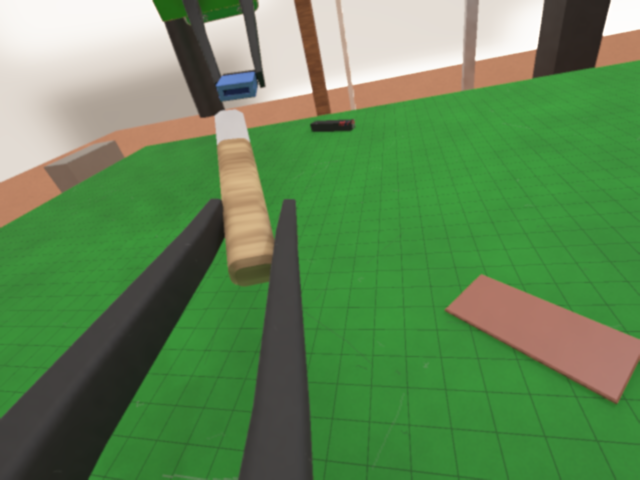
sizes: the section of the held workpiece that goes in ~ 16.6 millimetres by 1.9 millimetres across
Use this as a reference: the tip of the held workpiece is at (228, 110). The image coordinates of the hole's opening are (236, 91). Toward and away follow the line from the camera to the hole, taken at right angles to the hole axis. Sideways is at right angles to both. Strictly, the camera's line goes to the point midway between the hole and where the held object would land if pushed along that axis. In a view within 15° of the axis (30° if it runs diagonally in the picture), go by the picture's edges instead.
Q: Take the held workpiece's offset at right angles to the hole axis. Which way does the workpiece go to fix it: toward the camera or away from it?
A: Toward the camera, 1.9 mm.
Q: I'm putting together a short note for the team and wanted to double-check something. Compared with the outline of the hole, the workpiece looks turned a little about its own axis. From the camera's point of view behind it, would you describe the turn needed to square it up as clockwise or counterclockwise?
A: Counterclockwise
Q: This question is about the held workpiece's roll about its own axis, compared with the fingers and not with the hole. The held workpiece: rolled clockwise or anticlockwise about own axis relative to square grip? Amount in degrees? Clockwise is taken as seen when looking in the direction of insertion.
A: clockwise, 2°
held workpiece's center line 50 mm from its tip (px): (234, 150)
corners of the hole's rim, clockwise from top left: (222, 90), (248, 86), (249, 92), (224, 96)
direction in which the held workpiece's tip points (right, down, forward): [-0.27, -0.68, 0.69]
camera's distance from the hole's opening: 25.7 cm
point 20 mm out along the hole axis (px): (233, 99)
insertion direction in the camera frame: [-0.11, -0.62, 0.78]
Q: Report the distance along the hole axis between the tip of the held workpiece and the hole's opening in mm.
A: Unclear from this far: about 23 to 50 mm. A closer look would settle it.
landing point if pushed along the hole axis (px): (235, 93)
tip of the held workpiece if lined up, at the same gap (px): (229, 108)
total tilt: 11°
